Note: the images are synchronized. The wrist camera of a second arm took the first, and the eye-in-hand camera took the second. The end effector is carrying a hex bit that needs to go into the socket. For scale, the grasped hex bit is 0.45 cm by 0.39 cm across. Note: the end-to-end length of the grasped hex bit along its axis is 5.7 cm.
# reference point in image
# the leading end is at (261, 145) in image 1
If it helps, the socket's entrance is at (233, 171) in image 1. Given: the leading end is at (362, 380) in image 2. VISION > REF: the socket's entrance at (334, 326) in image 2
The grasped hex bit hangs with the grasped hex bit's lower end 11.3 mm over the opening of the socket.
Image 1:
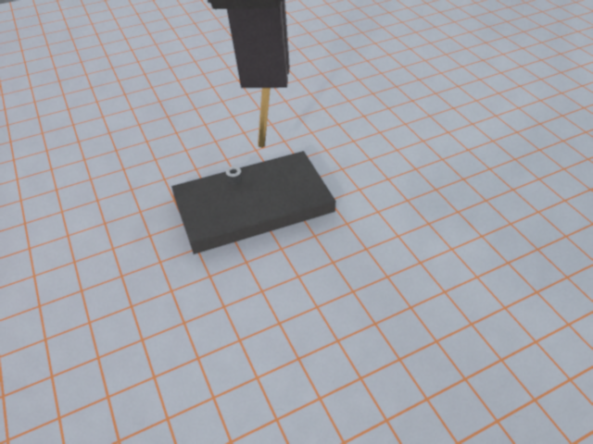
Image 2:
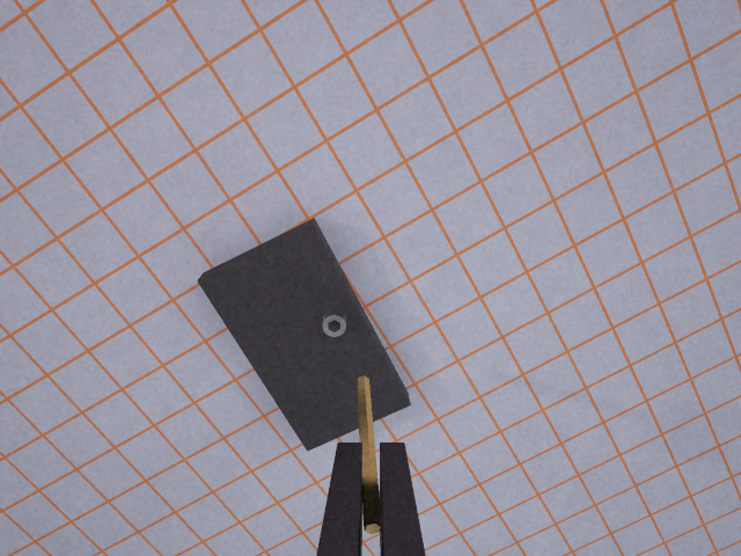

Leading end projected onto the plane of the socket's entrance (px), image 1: (262, 161)
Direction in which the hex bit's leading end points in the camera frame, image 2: [-0.06, -0.43, 0.90]

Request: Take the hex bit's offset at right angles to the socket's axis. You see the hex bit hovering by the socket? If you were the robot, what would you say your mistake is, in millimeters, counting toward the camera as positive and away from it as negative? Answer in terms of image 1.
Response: -6.3 mm

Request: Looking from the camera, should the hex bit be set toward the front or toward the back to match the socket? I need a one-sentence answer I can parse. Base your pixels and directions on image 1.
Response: It should be set toward the front.

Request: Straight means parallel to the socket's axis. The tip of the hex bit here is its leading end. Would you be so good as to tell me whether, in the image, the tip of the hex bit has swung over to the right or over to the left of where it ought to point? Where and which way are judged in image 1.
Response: It has swung 7° over to the left.

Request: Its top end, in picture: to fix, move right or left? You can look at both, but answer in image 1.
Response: left
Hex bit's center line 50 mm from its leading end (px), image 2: (371, 503)
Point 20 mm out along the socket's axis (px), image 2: (333, 353)
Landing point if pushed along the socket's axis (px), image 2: (361, 364)
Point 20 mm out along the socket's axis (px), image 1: (229, 143)
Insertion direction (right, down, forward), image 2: [-0.05, -0.33, 0.94]

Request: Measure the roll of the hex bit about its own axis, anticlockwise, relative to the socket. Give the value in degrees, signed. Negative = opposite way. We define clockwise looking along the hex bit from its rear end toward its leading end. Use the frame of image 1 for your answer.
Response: -7

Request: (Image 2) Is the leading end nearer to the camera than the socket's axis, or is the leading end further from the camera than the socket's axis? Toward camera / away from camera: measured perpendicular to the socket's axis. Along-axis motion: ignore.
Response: Further

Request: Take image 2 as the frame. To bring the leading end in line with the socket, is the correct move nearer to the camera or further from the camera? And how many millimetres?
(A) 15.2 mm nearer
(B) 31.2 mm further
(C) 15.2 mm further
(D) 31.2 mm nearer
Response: A
